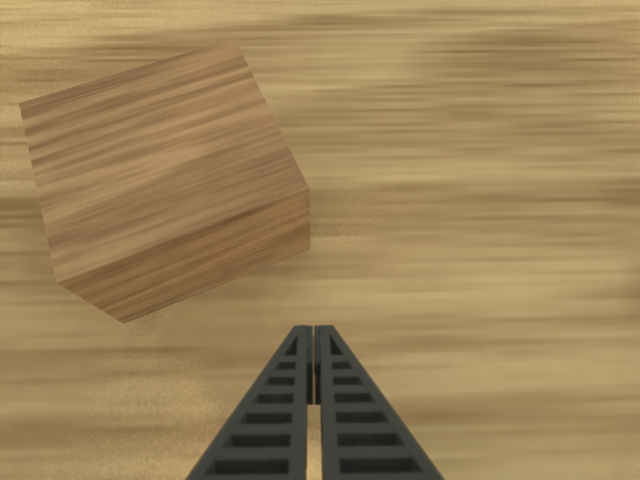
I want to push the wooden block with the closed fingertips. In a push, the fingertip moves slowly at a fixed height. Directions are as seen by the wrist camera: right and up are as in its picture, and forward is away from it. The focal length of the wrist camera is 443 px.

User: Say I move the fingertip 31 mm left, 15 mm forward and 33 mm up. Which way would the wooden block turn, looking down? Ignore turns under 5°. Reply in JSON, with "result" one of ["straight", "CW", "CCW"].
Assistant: {"result": "straight"}

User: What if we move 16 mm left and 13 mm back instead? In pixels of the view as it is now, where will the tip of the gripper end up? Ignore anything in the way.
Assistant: [236, 360]
